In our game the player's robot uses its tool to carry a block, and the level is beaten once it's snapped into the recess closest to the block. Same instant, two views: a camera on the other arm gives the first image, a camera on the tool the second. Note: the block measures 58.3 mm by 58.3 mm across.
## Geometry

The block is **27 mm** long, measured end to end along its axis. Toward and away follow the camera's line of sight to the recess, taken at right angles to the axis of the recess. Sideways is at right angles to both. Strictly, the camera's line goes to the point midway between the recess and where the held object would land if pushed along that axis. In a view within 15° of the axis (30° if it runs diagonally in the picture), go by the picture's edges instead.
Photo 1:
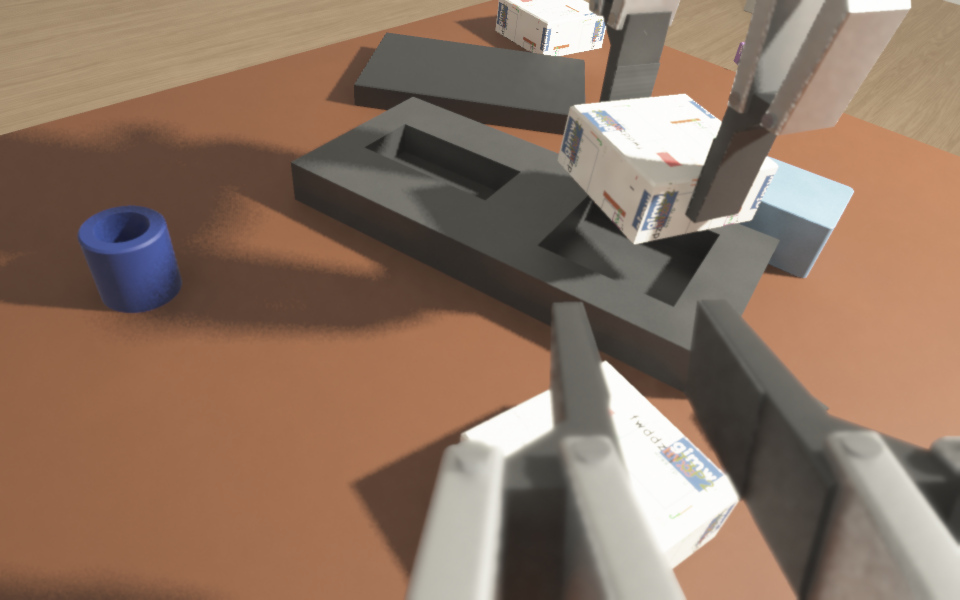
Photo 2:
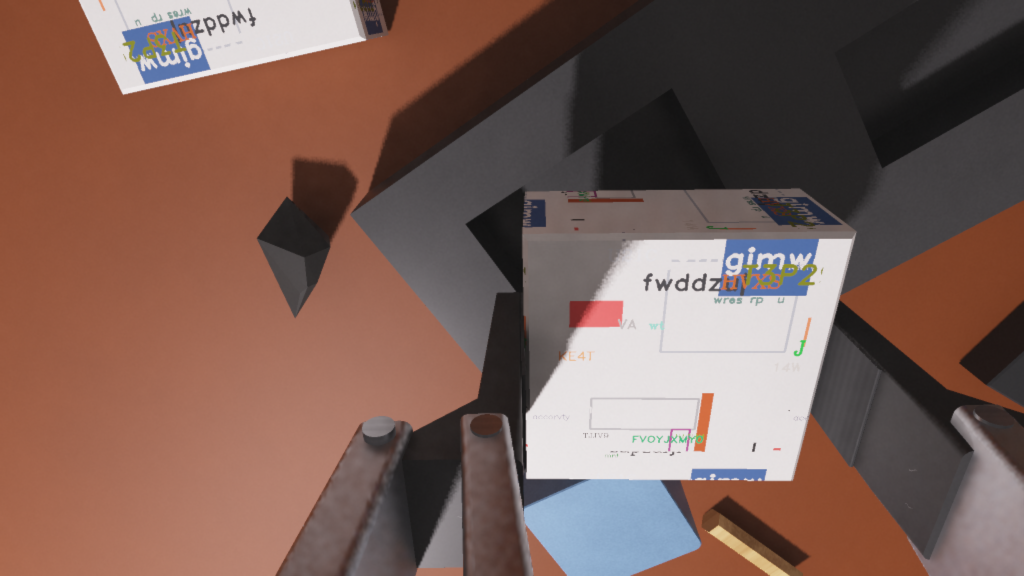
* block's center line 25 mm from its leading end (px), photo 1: [670, 137]
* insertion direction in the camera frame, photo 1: [-0.09, 0.74, 0.67]
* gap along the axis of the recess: 0.0218 m
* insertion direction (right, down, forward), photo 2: [0.00, -0.43, 0.90]
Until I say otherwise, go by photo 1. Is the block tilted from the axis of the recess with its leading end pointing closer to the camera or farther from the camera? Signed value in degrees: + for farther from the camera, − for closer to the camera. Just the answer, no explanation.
0
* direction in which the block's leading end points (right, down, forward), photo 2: [0.03, -0.45, 0.89]
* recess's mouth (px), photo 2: [623, 253]
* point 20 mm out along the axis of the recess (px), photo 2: [637, 284]
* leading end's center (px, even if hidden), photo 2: [649, 307]
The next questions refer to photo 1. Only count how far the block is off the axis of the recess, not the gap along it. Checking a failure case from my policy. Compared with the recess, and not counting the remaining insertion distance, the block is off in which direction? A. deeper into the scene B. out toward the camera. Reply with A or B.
A
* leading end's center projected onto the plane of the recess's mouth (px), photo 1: [637, 233]
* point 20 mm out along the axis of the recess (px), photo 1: [643, 201]
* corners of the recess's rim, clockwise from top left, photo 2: [465, 224], [671, 88], [775, 280], [585, 383]
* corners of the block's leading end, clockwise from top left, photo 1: [560, 163], [665, 148], [747, 220], [633, 244]
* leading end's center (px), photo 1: [651, 191]
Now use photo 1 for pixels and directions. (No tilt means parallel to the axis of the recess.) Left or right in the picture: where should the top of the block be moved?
Left
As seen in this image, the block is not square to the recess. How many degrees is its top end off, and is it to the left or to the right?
2 degrees, to the right
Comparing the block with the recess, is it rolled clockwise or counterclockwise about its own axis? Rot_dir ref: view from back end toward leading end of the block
clockwise
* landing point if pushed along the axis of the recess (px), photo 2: [633, 270]
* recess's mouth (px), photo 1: [631, 239]
